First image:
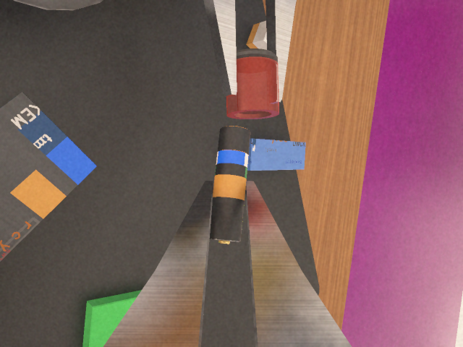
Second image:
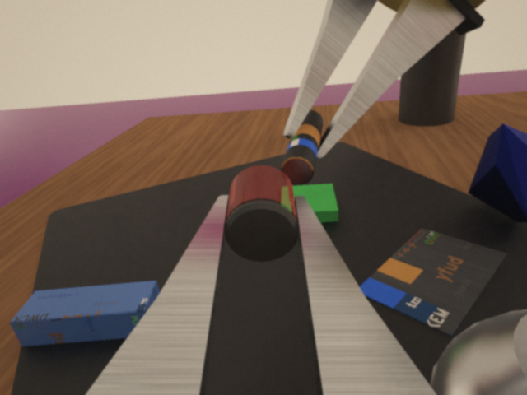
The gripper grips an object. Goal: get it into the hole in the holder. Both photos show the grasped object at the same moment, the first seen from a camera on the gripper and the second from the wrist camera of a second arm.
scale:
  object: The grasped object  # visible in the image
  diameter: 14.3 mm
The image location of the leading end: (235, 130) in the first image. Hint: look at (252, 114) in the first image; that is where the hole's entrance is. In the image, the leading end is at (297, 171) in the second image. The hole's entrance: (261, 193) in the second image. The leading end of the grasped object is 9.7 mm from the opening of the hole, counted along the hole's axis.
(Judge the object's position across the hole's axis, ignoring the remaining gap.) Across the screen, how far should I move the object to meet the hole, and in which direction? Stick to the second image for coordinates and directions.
16 mm to the left

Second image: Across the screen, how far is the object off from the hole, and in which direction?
16 mm to the right

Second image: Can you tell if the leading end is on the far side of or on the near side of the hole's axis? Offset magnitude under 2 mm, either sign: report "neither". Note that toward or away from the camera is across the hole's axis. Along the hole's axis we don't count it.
Near side

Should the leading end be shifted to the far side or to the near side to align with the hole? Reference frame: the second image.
Far side

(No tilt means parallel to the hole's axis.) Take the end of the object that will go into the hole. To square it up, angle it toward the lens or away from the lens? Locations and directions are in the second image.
Toward the lens

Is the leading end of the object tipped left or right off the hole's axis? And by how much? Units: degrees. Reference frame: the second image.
12° left
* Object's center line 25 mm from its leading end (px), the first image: (229, 183)
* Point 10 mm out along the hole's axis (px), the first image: (253, 134)
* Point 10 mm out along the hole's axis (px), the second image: (261, 181)
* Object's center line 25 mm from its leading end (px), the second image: (304, 144)
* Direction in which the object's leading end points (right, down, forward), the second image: [-0.21, 0.58, -0.78]
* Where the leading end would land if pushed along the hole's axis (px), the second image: (298, 183)
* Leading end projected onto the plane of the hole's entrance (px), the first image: (234, 109)
